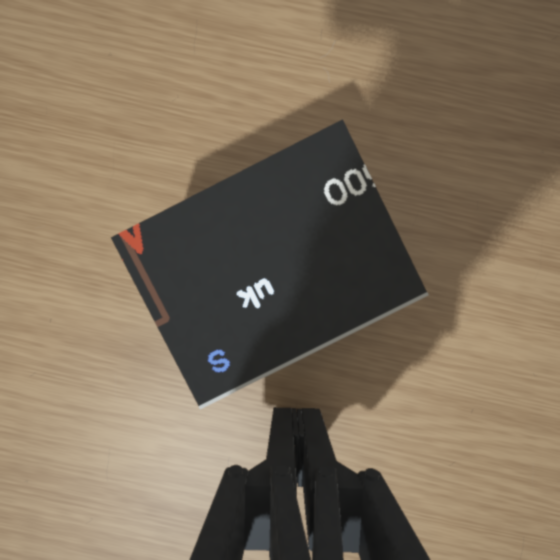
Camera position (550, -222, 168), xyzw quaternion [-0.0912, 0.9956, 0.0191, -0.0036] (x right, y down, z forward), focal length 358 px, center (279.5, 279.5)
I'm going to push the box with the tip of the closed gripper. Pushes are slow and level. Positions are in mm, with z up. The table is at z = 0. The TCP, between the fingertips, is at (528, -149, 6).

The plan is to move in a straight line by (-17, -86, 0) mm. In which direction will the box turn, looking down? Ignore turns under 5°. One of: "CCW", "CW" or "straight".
CCW
